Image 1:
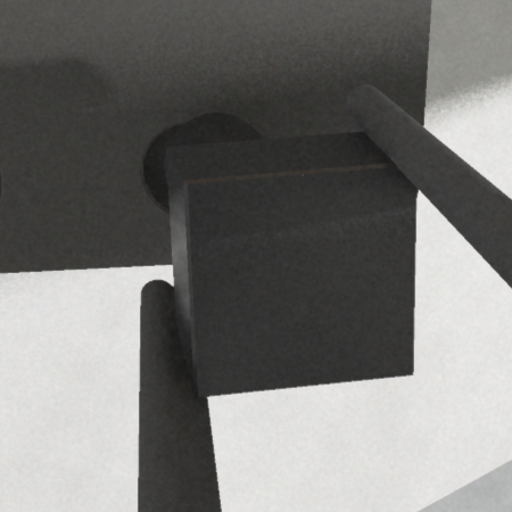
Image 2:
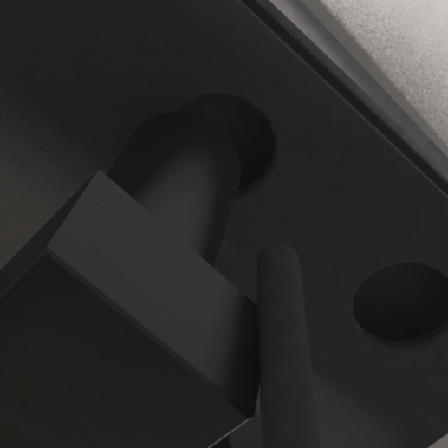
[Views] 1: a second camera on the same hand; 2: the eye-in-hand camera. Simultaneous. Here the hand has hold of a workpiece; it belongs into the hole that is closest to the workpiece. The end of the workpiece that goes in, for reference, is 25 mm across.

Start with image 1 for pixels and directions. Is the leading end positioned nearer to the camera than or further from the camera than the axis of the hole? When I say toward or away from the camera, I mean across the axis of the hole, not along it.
Nearer

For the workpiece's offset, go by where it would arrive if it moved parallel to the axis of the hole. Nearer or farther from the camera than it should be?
nearer

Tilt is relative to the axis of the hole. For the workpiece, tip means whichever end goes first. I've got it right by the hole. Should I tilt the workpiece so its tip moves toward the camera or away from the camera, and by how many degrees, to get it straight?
Tip toward the camera, 5°

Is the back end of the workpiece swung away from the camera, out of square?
No
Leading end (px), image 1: (215, 163)
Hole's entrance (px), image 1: (192, 170)
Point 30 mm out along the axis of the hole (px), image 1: (200, 218)
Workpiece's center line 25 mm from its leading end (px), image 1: (236, 192)
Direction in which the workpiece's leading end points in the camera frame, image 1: [-0.09, -0.21, 0.97]
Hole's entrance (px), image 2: (218, 149)
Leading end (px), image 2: (182, 168)
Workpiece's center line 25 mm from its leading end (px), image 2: (154, 226)
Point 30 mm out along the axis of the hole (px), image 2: (213, 214)
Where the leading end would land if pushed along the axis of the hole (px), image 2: (185, 149)
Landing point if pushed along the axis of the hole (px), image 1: (211, 150)

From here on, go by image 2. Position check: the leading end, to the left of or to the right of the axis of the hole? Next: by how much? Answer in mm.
7.2 mm left

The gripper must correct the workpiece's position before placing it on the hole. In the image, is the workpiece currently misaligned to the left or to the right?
To the left
